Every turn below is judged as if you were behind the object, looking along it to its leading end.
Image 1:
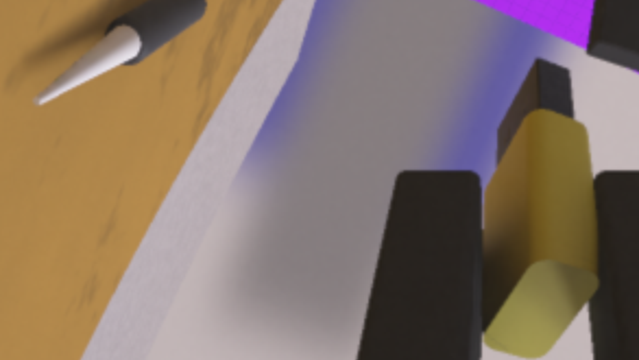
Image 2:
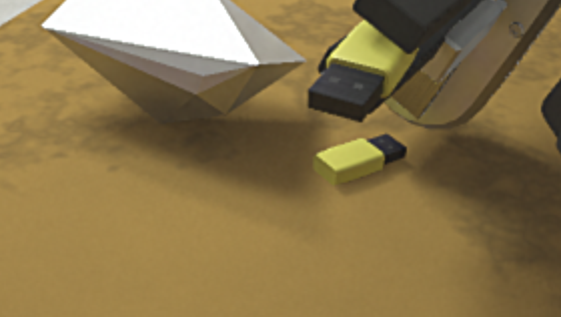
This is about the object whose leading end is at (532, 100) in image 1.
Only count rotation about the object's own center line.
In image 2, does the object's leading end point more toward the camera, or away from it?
Toward
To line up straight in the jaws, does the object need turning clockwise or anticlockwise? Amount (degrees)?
Anticlockwise, 24.0°
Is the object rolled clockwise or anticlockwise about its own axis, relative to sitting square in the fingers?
Clockwise
